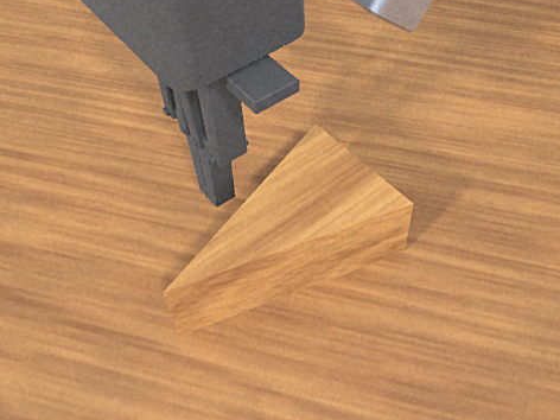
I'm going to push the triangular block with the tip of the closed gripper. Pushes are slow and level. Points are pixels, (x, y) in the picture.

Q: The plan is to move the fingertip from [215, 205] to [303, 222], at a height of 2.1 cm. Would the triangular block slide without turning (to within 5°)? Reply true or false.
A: true

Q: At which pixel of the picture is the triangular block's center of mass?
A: [302, 226]

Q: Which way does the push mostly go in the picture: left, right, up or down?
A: right
